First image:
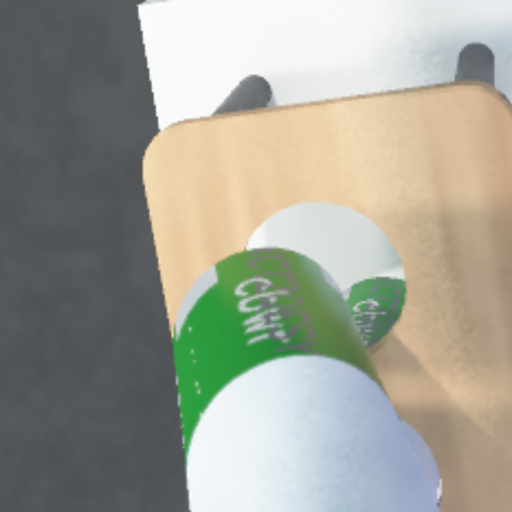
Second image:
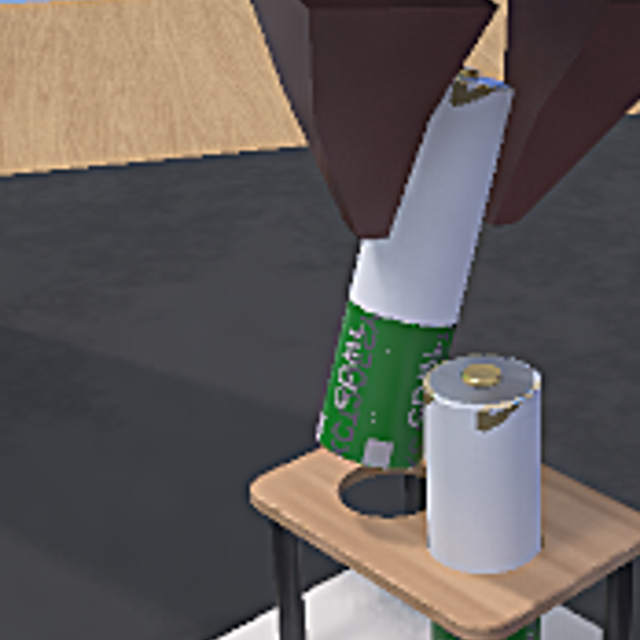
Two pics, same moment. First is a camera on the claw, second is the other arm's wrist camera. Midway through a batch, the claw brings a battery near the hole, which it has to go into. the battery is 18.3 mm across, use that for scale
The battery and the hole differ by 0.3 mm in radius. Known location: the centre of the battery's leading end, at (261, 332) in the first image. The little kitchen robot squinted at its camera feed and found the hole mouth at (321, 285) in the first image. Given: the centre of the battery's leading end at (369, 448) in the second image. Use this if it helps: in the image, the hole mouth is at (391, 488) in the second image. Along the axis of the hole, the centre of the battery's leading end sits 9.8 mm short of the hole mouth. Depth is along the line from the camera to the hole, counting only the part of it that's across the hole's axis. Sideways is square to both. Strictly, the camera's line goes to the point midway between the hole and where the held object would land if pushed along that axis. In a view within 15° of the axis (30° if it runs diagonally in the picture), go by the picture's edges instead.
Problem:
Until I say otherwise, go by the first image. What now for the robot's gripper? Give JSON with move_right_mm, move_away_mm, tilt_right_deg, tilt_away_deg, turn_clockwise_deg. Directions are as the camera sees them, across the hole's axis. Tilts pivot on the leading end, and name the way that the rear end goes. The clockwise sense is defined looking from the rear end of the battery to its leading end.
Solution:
{"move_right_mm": 4.0, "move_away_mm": -2.8, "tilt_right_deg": -17, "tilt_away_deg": 7, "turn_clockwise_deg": 0}
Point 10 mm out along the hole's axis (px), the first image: (306, 325)
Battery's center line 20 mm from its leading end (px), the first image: (288, 431)
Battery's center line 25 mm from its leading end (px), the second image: (403, 308)
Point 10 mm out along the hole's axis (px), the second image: (389, 436)
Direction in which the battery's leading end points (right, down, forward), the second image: [-0.23, 0.96, 0.14]
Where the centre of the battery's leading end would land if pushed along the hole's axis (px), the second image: (371, 499)
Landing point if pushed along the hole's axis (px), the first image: (279, 293)
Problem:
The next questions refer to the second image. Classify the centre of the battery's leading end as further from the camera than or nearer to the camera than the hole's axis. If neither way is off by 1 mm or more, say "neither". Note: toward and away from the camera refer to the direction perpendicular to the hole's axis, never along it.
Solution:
Nearer
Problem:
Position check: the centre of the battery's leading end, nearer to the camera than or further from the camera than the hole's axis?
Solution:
Nearer
